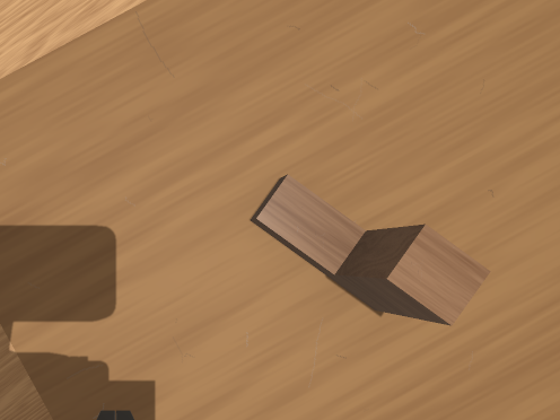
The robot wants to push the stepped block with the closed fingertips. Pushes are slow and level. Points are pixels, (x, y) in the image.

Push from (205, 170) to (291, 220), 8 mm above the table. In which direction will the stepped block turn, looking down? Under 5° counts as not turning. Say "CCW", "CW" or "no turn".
no turn

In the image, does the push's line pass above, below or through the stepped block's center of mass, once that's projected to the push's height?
Through it

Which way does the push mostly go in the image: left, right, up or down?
right
